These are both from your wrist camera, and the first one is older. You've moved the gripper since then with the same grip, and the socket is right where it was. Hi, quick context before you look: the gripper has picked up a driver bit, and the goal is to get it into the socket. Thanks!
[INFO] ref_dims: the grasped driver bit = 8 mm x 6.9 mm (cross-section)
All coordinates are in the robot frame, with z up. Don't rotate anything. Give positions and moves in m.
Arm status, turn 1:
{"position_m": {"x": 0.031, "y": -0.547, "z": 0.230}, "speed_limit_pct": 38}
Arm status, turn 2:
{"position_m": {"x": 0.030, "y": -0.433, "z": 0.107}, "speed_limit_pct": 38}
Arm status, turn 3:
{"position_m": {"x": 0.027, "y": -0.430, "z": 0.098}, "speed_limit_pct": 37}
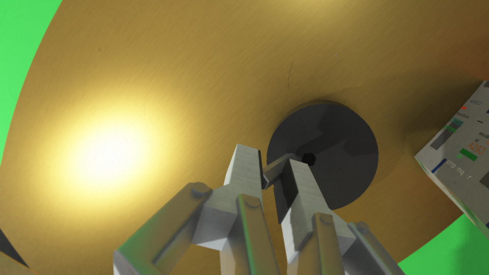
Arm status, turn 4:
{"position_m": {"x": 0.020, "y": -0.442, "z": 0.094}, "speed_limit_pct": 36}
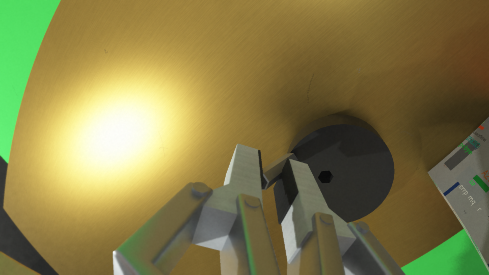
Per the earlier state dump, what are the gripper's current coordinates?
{"x": 0.020, "y": -0.442, "z": 0.094}

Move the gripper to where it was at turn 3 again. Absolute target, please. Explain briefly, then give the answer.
Now at {"x": 0.020, "y": -0.442, "z": 0.094}
Move by {"x": 0.007, "y": 0.012, "z": 0.004}
x: 0.020 + 0.007 = 0.027
y: -0.442 + 0.012 = -0.430
z: 0.094 + 0.004 = 0.098
=> {"x": 0.027, "y": -0.430, "z": 0.098}
